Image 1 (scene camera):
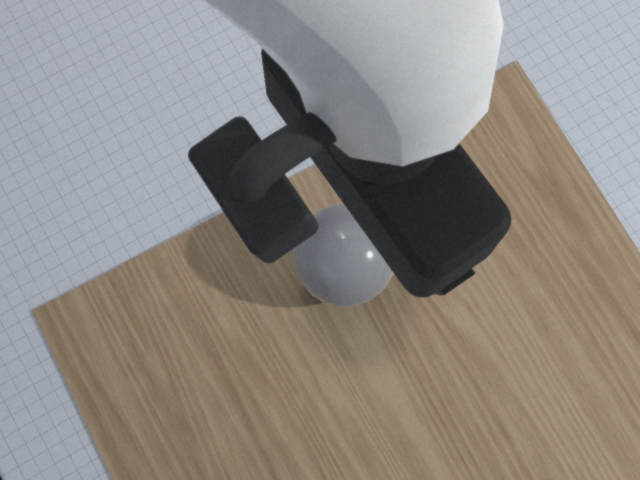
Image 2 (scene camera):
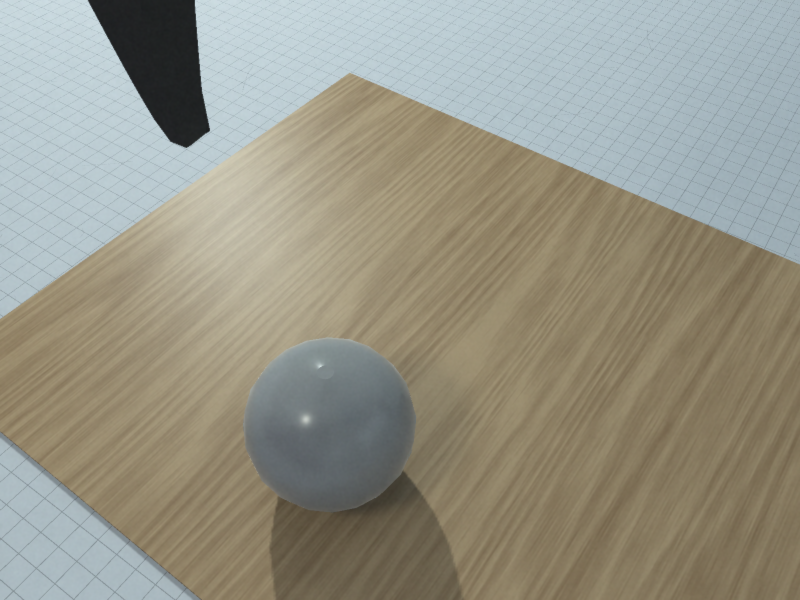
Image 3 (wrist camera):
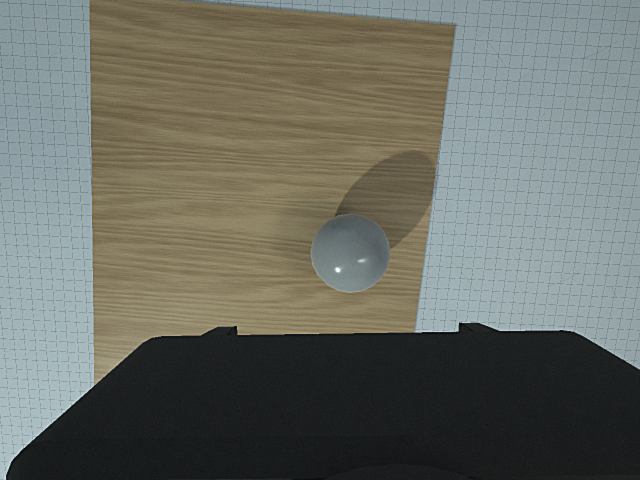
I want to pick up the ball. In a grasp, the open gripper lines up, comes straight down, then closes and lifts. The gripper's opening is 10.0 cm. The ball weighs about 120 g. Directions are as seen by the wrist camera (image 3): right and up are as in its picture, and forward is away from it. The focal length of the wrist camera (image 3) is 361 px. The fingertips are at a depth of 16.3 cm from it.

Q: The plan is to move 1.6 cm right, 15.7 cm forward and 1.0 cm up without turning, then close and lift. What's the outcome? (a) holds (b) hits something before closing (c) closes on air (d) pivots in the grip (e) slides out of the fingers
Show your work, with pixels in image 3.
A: Open fingertips: [296, 274] and [409, 273]
Their height above the table: 5.4 cm
Way in: clear.
The fingers overlap it by 1.7 cm from their tips.
They meet a corner or a slope.
That's too steep for friction to hold.
Answer: e

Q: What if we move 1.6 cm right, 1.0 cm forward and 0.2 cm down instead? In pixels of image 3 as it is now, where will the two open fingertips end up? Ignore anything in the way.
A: [275, 329] and [483, 326]

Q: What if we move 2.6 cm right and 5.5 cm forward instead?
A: [300, 307] and [466, 305]
